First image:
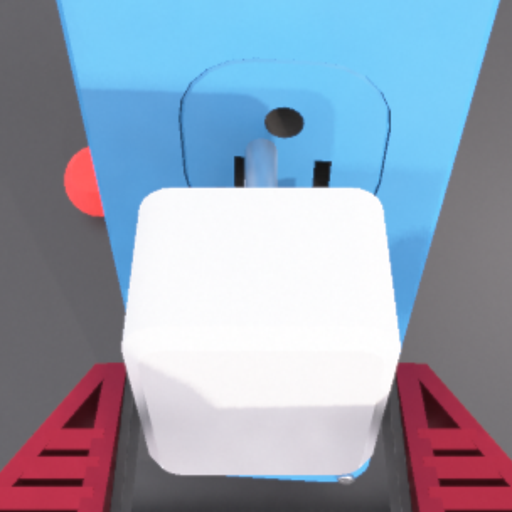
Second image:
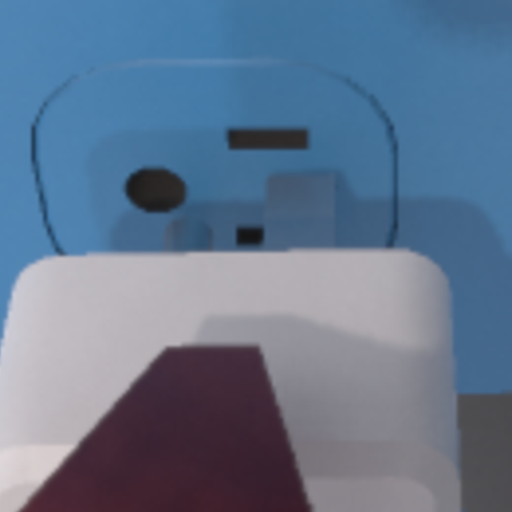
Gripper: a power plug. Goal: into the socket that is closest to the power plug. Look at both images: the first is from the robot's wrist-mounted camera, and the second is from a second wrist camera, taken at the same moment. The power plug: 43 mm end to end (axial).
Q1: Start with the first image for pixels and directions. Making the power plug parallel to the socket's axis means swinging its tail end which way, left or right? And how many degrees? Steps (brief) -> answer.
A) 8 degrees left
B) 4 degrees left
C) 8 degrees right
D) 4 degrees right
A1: Tip at [261, 176]
30 mm back along its center line: [261, 333]
If it were straight, that would be at [246, 333]
The difference has a component of 14.4 px right
At about 7.44 px/mm, that's 14.4 / 7.44 = 1.9 mm
Its tail end leans asin(1.9 / 30) = 4° that way, so its tip points left
So: B
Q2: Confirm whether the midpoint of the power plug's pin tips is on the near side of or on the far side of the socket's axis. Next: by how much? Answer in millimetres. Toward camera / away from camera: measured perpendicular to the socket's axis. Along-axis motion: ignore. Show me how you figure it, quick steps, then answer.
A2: The first image: tip at [261, 176], socket at [283, 152]
The second image: tip at [250, 231], socket at [217, 189]
Let g be the gap along the axis, d the offset away from the first image's camera, and s the offset to the right in the first image
s ≈ -3.1 mm
In the first image it looks 3.9 mm out along the axis: 0.68 g + 0.74 d + 0.01 s = 3.9
In the second image it looks 3.5 mm across the axis (right is positive): 1.0 d - 0.1 s = 3.5
Solving: g = 2.3 mm, d = 3.2 mm
So: far side, 3.2 mm
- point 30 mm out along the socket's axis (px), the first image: [272, 306]
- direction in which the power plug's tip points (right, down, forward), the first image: [0.00, -0.80, 0.60]
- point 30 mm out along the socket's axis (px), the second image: [196, 437]
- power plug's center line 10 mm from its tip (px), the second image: [245, 303]
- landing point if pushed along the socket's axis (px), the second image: [252, 213]
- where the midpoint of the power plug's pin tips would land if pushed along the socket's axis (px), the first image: [262, 165]
